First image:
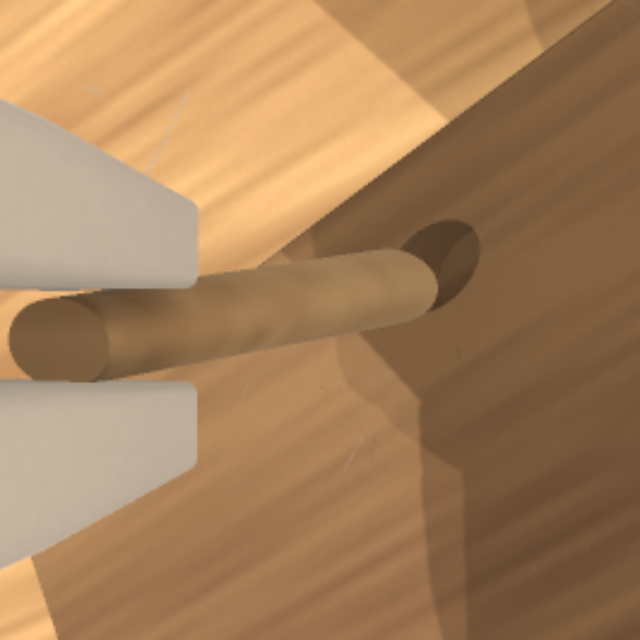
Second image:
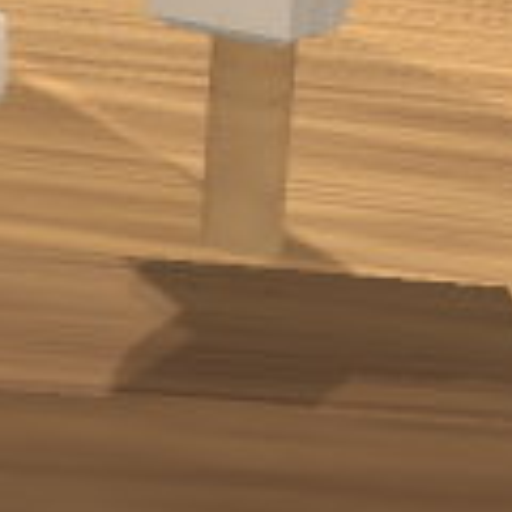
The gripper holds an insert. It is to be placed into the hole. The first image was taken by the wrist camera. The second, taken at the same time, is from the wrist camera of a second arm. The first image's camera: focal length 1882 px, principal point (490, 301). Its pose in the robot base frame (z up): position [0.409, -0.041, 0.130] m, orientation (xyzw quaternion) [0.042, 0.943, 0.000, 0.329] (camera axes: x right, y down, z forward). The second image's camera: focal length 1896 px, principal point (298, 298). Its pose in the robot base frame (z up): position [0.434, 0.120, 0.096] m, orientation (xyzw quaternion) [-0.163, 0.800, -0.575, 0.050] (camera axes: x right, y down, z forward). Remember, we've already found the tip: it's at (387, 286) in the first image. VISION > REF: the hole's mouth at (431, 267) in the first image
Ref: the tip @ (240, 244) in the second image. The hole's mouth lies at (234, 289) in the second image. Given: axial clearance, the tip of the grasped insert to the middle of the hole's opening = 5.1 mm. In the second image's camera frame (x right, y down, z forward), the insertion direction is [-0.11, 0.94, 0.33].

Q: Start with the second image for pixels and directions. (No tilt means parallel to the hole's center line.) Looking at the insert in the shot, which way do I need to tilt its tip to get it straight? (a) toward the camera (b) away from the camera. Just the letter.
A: a

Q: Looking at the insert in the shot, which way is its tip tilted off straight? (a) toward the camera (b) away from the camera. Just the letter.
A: b

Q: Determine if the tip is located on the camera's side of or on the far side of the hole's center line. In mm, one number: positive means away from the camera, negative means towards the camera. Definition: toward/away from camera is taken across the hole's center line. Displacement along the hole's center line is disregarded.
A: -1

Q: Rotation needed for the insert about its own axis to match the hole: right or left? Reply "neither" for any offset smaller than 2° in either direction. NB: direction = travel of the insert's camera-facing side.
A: right

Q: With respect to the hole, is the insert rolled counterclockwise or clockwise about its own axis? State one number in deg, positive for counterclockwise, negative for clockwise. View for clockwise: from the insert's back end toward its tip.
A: -27

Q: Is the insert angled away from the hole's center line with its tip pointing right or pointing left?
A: right
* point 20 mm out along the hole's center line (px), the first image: (210, 272)
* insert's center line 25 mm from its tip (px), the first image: (84, 338)
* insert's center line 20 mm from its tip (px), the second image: (253, 46)
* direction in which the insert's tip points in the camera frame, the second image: [-0.08, 0.91, 0.41]
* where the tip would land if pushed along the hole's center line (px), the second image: (235, 294)
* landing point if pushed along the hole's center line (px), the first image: (438, 285)
